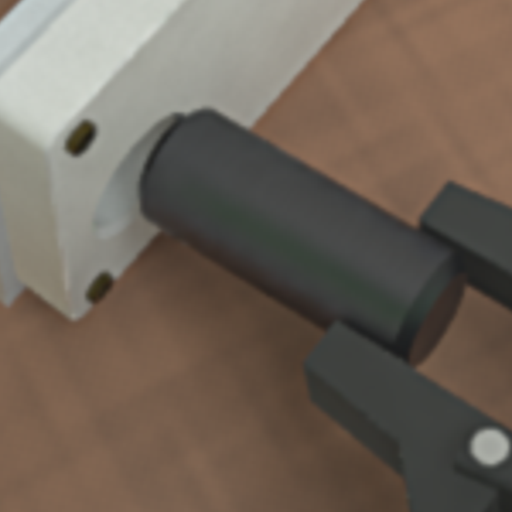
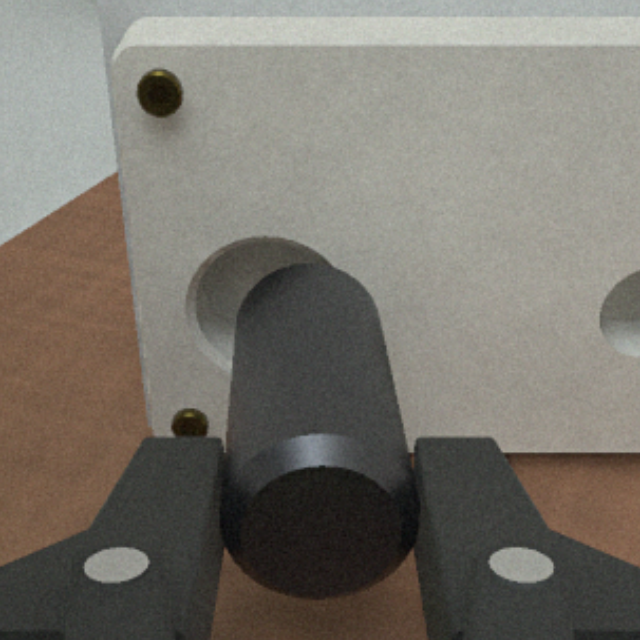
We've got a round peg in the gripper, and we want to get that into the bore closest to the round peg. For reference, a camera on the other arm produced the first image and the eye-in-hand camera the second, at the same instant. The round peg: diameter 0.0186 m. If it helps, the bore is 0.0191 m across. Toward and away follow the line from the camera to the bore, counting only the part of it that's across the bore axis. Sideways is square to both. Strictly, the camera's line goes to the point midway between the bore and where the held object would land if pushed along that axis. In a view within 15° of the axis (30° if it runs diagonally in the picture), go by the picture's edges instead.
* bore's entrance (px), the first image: (141, 175)
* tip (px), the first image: (169, 157)
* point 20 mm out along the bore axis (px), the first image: (252, 254)
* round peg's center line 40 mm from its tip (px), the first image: (401, 297)
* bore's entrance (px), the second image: (267, 312)
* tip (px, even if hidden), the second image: (307, 325)
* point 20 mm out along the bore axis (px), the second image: (260, 397)
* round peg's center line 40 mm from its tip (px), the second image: (318, 496)
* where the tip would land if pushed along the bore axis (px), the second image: (307, 322)
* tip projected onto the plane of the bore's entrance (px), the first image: (164, 154)
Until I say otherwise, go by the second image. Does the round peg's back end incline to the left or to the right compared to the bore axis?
right
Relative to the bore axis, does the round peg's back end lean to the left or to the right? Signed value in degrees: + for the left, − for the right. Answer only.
-2
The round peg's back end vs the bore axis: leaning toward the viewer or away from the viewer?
toward
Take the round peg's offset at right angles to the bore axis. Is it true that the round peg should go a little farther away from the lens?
No
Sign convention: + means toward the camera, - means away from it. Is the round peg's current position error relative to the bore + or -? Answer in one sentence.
The error is -.
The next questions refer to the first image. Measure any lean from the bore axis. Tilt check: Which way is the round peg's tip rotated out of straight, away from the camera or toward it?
The tip is rotated 4° away from the camera.
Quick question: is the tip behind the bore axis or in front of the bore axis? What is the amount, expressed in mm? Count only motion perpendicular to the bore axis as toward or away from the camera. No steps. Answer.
behind, 3.2 mm
